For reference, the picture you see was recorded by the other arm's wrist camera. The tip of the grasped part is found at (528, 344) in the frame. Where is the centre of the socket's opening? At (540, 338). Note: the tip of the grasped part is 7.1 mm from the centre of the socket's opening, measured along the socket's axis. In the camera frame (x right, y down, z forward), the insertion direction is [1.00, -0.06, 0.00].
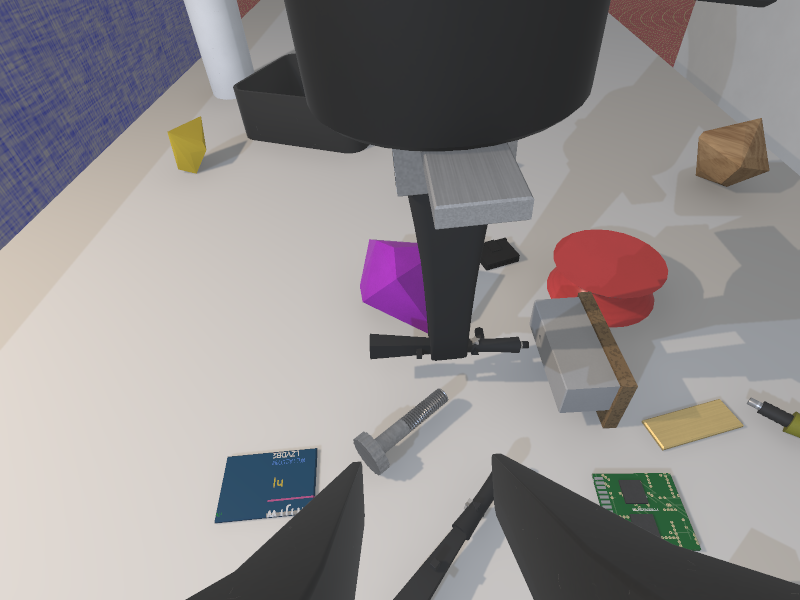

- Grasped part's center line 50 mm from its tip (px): (426, 345)
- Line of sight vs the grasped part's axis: 74 degrees
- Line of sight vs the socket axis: 74 degrees
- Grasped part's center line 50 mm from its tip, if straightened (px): (426, 351)
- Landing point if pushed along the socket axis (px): (542, 343)
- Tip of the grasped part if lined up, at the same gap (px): (525, 339)
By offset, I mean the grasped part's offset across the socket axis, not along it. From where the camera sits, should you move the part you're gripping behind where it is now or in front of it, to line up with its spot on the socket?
Behind
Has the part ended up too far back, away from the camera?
No
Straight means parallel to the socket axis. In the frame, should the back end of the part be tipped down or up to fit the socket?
down
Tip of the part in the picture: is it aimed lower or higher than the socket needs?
lower
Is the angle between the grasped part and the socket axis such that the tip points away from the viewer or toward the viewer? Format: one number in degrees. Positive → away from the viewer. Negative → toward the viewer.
1
